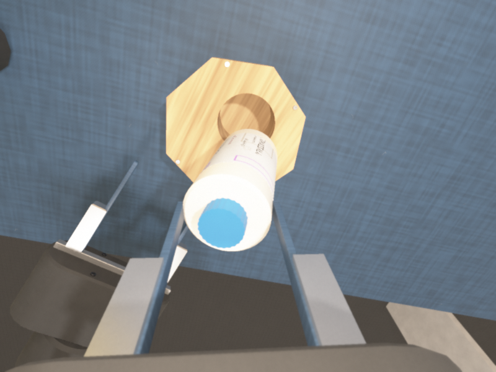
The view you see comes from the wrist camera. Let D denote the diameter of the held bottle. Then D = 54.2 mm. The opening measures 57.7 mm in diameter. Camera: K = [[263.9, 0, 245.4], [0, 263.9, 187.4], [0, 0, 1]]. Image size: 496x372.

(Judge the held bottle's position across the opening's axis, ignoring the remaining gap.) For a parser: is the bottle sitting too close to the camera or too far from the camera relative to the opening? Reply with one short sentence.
It is too far from the camera.
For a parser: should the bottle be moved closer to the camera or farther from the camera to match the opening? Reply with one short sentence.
It should be moved closer to the camera.
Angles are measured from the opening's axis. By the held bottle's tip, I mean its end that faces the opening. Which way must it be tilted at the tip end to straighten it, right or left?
left
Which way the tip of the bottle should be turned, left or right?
It should be turned to the left.
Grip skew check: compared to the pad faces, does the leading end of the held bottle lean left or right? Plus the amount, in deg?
right, 11.6°
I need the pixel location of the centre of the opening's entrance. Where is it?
(246, 123)
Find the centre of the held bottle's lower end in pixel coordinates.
(248, 156)
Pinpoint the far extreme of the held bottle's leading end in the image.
(251, 180)
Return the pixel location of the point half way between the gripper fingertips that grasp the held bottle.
(228, 206)
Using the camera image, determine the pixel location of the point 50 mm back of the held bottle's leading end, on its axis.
(240, 178)
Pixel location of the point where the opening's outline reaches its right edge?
(275, 120)
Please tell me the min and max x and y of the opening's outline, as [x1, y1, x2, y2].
[217, 93, 275, 151]
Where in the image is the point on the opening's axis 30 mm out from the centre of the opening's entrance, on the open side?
(247, 131)
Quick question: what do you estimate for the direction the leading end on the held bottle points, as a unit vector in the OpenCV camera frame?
[0.14, -0.45, 0.88]
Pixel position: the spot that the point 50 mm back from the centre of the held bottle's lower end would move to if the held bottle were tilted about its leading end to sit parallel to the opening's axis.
(250, 178)
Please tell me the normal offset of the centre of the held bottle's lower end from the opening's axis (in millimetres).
25.3 mm
